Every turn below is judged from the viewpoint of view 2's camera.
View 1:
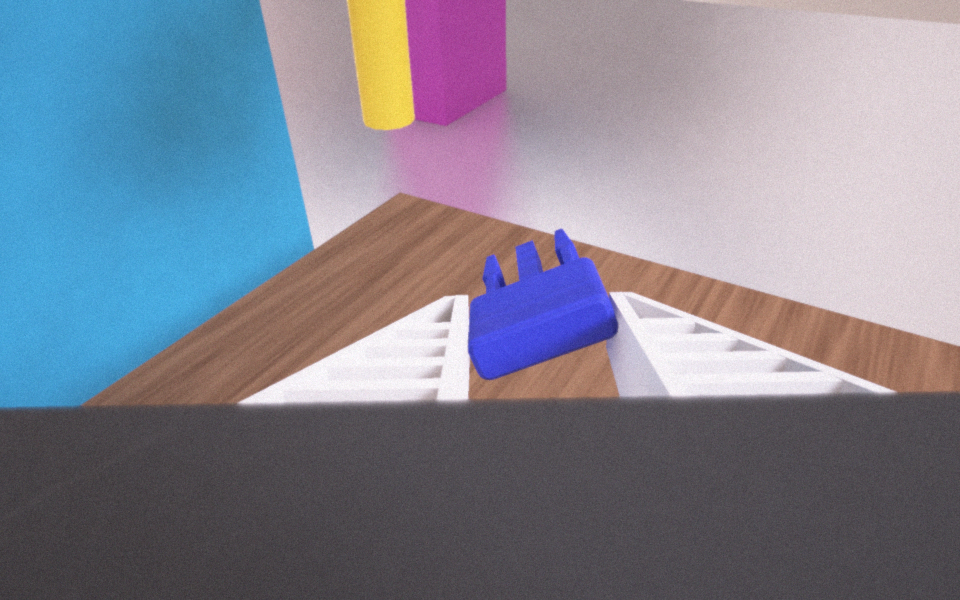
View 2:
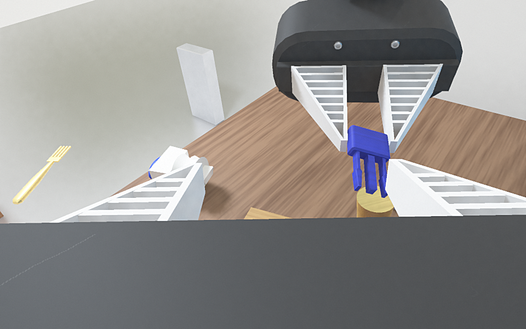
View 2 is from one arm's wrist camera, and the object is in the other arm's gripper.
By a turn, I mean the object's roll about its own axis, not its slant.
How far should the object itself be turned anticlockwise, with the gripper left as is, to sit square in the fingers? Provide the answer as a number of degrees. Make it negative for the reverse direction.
+21

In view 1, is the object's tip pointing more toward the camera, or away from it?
Away

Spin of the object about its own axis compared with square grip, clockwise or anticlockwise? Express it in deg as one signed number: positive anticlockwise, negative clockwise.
-21
